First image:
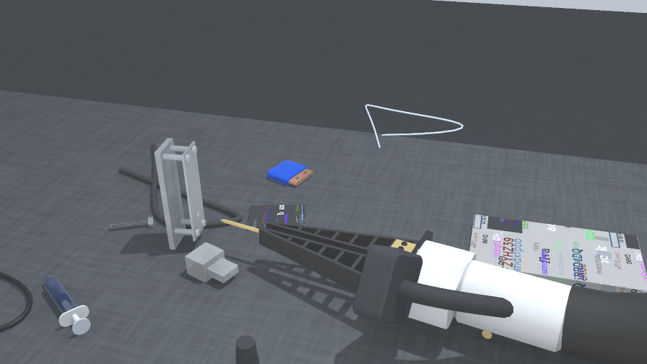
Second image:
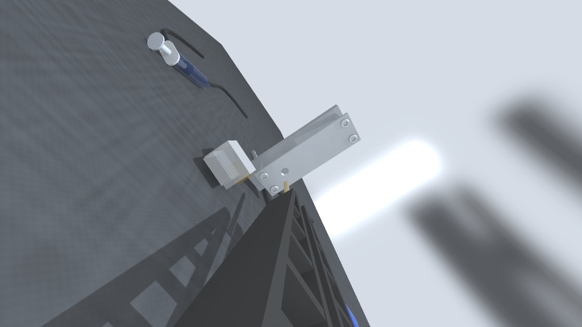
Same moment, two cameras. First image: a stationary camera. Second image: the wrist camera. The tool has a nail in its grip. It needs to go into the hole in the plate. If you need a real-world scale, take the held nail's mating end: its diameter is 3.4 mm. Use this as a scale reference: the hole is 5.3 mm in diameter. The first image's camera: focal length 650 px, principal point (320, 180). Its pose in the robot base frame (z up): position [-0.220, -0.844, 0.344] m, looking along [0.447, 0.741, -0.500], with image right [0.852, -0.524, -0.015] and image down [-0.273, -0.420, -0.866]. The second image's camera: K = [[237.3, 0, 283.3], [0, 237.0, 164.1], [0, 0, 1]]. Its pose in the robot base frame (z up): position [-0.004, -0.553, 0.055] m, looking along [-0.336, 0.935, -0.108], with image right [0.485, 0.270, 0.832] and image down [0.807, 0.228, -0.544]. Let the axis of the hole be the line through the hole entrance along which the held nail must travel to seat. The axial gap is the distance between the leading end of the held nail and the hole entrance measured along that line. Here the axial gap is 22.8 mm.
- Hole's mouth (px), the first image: (197, 213)
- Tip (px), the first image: (220, 219)
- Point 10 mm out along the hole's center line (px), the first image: (208, 214)
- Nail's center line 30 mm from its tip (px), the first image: (249, 228)
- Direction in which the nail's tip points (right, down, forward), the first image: [-0.89, -0.22, 0.39]
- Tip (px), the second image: (285, 181)
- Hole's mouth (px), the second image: (285, 171)
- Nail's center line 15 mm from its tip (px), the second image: (286, 188)
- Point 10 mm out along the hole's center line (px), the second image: (287, 177)
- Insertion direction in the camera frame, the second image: [-0.17, -0.44, 0.88]
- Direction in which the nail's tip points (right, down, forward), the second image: [-0.02, -0.23, 0.97]
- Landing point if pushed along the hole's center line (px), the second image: (280, 166)
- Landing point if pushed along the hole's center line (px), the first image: (195, 217)
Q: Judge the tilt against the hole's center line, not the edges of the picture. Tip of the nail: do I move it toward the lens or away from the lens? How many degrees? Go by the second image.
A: Toward the lens, 15°
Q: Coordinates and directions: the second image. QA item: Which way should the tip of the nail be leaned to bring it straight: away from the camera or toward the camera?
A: The tip should be leaned 15° toward the camera.
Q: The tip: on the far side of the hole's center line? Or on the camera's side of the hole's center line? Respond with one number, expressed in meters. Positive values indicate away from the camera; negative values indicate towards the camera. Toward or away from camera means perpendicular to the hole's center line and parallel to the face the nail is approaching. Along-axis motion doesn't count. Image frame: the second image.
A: -0.0055
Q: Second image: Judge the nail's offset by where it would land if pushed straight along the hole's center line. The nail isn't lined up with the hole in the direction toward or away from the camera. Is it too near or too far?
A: Too near
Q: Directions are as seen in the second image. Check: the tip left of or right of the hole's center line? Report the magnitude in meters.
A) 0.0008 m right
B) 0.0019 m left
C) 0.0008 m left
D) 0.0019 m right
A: B
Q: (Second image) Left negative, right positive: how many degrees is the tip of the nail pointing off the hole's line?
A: 4°
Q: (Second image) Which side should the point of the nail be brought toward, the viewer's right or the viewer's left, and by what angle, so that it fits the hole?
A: The viewer's left, 4°
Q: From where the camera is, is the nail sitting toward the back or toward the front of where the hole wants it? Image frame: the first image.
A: front
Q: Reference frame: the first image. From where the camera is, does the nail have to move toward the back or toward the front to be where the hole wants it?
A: back
